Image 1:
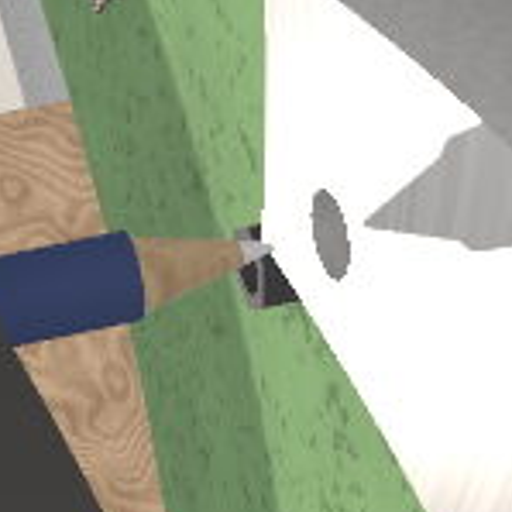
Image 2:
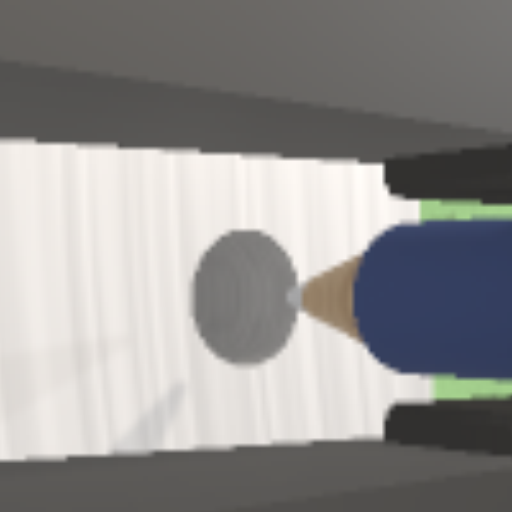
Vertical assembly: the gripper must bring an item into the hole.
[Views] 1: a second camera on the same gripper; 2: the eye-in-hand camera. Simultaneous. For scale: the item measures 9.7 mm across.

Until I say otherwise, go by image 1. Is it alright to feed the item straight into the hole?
Yes. It's lined up and straight, so guide it straight in.
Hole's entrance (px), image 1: x=329, y=234
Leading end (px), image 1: x=272, y=246
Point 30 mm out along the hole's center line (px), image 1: x=74, y=288
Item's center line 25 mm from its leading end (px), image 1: x=55, y=291
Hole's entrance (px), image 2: x=246, y=297
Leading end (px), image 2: x=291, y=297
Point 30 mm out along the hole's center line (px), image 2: x=466, y=297
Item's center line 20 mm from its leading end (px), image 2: x=441, y=298
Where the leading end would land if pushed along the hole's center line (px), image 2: x=247, y=297
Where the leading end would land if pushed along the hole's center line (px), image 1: x=329, y=234
